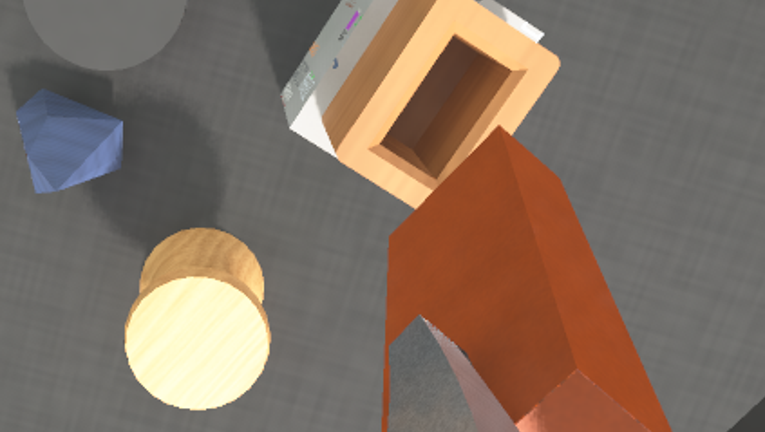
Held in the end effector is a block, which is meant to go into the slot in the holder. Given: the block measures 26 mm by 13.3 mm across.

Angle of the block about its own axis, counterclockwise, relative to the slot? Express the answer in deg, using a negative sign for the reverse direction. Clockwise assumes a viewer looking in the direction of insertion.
-8

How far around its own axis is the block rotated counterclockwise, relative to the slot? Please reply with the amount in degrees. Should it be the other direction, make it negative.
-8

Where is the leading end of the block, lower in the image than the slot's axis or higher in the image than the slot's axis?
Lower

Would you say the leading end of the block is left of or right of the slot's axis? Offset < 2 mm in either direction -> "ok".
Left

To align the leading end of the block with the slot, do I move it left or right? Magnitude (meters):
Right, 0.0040 m

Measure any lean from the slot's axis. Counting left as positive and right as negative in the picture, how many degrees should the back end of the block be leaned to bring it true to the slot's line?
-8°

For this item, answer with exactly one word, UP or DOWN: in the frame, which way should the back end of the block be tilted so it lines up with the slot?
UP

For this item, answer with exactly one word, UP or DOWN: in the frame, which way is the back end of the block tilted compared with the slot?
DOWN

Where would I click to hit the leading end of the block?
(472, 207)

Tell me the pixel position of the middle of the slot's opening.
(447, 109)

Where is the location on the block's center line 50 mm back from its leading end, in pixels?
(496, 340)

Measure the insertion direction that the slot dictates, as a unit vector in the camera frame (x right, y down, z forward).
[-0.01, -0.26, 0.97]

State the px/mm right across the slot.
4.9

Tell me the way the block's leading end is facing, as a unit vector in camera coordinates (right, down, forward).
[0.14, -0.33, 0.93]

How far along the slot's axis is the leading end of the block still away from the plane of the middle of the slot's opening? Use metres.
Can't tell exactly from nearly end-on: about 0.0350 to 0.0590 m. A side view would help.

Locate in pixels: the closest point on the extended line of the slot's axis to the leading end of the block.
(499, 155)

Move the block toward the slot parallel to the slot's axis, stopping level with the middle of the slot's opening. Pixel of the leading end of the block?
(425, 151)

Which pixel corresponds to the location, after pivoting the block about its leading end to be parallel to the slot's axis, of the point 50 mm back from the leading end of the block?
(559, 312)
